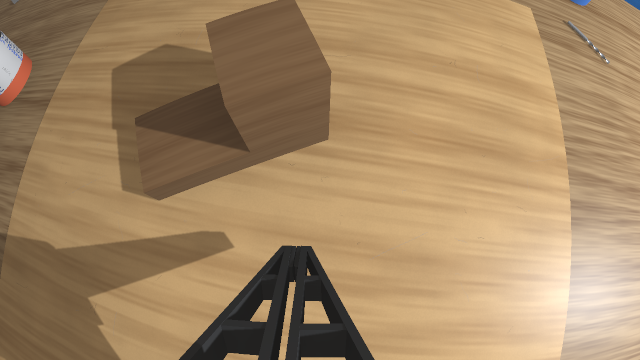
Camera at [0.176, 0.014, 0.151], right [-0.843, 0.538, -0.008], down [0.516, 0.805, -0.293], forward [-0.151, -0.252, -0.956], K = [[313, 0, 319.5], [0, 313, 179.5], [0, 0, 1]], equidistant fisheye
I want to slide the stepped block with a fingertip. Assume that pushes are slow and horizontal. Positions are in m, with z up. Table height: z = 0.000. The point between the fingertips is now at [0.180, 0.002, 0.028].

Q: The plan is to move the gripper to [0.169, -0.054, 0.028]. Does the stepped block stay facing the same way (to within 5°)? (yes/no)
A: yes

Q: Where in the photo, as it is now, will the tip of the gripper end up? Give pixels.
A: [252, 128]

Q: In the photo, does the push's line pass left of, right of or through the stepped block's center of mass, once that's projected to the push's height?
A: Through it

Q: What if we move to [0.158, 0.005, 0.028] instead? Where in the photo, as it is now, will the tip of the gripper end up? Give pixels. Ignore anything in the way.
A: [348, 229]
